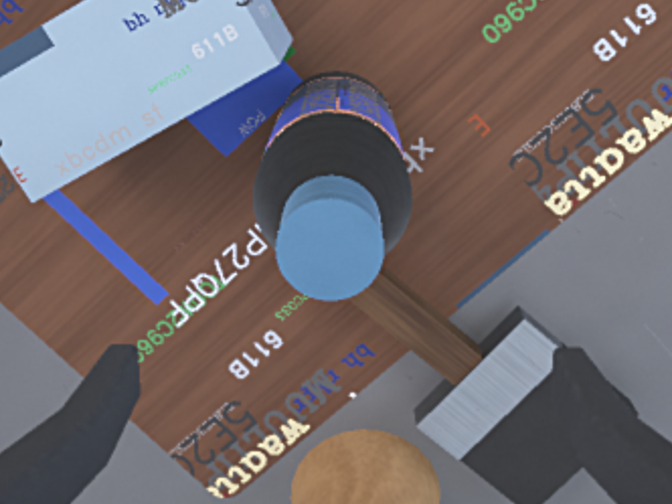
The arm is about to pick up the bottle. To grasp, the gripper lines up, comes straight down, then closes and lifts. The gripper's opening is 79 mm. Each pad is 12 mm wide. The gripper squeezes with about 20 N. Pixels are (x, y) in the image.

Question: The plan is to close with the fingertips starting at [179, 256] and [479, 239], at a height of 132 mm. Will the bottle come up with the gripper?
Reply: Yes
